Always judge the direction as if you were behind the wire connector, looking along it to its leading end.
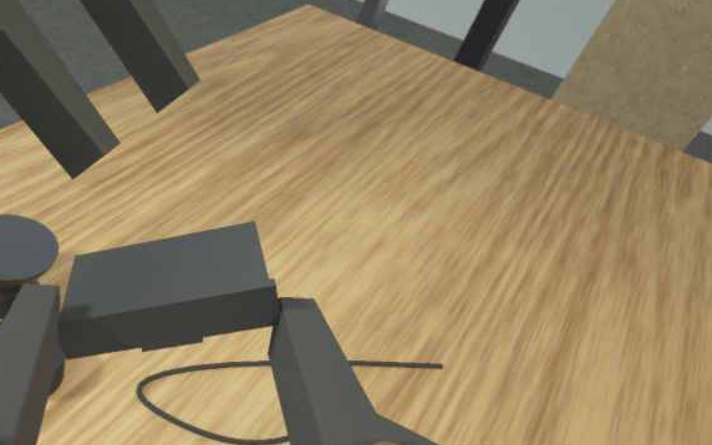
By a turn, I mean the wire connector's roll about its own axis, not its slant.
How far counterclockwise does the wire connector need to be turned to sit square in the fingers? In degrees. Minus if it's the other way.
-16
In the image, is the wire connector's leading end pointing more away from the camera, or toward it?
away
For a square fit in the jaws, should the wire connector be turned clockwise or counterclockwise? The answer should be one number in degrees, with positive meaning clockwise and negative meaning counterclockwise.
+16
